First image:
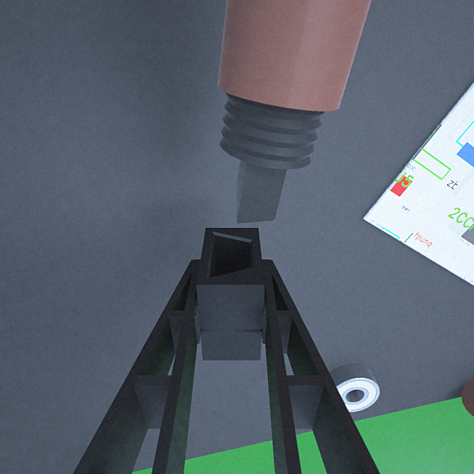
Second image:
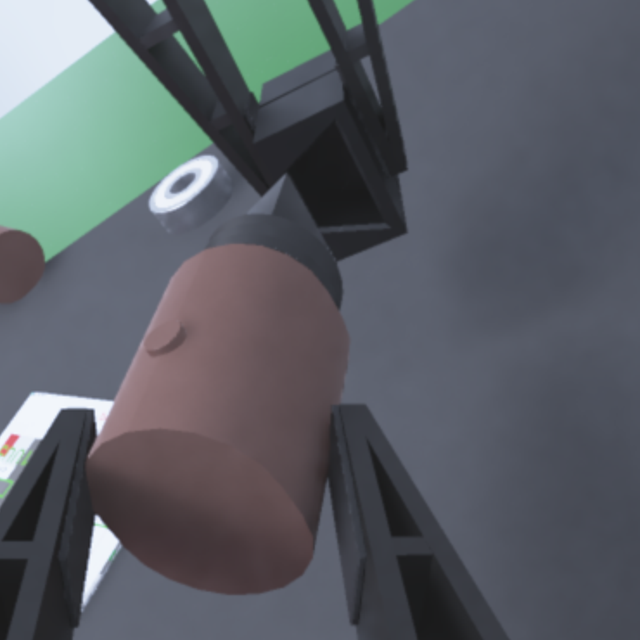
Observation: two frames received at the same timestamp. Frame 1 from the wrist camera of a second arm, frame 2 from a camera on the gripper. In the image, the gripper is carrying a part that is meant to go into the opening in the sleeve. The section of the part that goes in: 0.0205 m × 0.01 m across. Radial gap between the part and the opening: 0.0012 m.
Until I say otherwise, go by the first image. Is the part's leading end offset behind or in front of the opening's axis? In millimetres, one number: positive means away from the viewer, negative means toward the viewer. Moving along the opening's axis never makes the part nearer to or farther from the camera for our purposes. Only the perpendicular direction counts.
-4.9
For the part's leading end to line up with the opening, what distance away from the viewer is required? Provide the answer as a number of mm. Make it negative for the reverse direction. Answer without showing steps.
4.9
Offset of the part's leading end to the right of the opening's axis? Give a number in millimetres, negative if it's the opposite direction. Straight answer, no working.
6.5
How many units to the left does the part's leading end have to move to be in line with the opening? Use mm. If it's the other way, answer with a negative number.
6.5
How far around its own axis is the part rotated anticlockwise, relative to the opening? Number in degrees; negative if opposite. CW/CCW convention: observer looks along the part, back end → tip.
1
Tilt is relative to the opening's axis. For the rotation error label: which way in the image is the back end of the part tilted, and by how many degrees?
Right, 9°
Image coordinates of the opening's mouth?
[231, 252]
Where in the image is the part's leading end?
[253, 207]
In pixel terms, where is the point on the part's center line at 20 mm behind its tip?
[268, 134]
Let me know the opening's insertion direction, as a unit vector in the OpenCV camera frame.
[0.00, 0.85, 0.52]
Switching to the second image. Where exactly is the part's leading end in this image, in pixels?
[289, 227]
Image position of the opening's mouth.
[332, 189]
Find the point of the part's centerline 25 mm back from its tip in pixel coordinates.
[262, 312]
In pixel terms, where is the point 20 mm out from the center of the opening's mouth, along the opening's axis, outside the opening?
[333, 240]
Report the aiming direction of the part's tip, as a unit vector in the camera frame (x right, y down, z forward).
[0.24, -0.64, 0.73]
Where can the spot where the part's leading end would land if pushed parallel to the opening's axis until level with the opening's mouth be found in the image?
[291, 182]
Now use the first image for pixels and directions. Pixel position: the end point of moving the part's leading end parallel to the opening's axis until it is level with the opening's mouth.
[252, 261]
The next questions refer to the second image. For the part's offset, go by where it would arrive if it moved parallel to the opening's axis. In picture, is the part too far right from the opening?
No
